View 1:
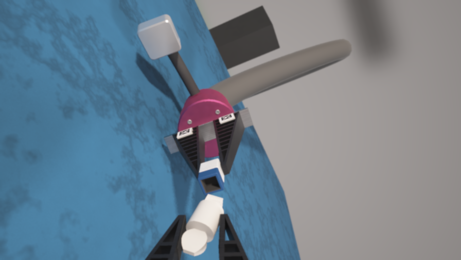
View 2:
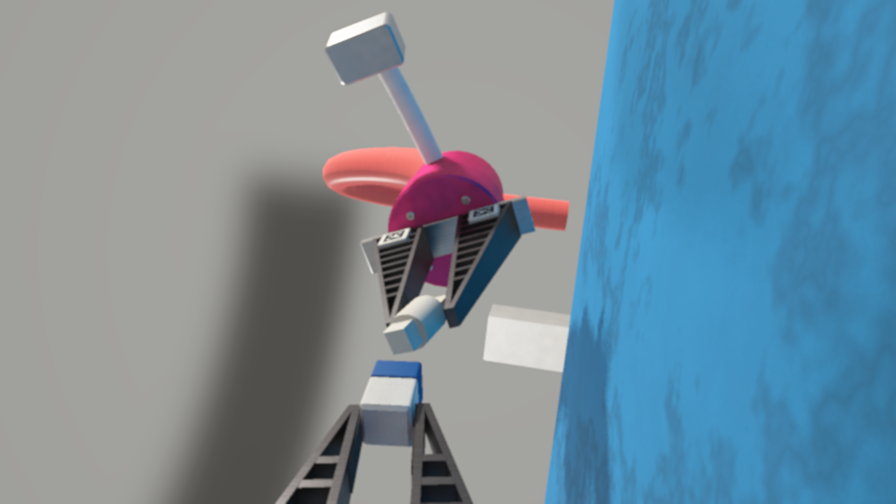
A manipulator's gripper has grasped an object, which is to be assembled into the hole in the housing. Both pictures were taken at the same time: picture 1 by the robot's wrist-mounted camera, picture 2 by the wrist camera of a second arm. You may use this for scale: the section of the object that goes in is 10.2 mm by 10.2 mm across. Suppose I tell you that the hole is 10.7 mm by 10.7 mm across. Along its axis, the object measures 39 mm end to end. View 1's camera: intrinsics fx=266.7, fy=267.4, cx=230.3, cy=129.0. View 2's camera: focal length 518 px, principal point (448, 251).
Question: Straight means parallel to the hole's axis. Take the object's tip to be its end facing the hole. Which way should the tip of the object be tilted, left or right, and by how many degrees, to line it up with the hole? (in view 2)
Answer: Right, 19 degrees
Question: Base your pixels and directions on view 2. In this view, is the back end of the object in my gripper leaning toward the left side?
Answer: No
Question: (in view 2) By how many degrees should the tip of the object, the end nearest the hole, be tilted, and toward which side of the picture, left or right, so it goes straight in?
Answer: 19° to the right
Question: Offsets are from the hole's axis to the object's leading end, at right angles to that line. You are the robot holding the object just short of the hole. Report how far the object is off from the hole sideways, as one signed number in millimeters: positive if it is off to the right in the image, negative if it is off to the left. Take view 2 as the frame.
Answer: -4.6 mm
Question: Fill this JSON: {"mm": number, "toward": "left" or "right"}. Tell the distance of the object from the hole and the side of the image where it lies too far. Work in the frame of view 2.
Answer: {"mm": 4.6, "toward": "left"}
